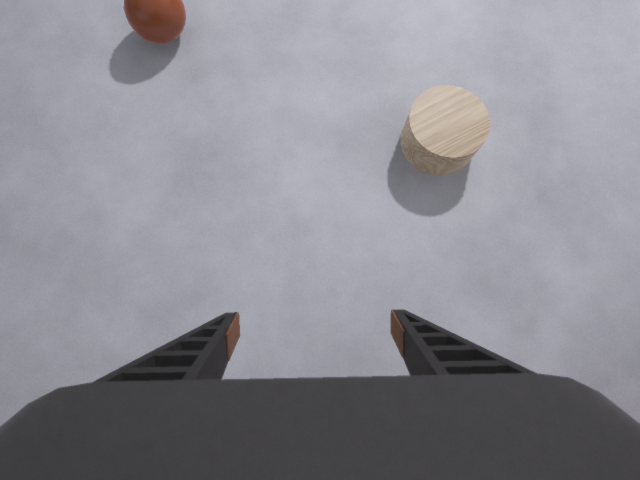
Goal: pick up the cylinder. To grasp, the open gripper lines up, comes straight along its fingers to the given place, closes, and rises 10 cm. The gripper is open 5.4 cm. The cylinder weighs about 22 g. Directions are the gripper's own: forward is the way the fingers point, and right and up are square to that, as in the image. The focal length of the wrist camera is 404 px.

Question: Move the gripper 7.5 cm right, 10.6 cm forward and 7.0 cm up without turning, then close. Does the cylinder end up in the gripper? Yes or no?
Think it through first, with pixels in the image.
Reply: Open fingertips: [393, 138] and [484, 137]
Their height above the table: 0.6 cm
Way in: clear.
The fingers overlap it by 2.2 cm from their tips.
Width at the pads: 4.3 cm
Once gripped, the pads press on it head-on.
Weight: about 22 g
Center of mass: [443, 131]
The pads can hold that.
Answer: Yes

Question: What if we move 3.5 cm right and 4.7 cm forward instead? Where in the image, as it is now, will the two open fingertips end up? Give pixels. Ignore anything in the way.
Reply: [331, 284] and [445, 282]

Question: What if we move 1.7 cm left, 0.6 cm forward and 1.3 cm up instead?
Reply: [195, 285] and [342, 282]

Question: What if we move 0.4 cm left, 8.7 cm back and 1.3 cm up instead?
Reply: [92, 478] and [478, 468]

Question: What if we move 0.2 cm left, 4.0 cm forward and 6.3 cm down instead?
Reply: [257, 415] and [369, 412]

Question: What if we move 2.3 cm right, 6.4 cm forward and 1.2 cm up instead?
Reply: [306, 251] and [412, 249]

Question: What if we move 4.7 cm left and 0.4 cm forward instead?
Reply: [111, 321] and [259, 319]

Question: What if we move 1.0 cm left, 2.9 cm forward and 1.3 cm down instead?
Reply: [230, 325] and [354, 323]

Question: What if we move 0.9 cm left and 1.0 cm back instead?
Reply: [207, 336] and [369, 333]
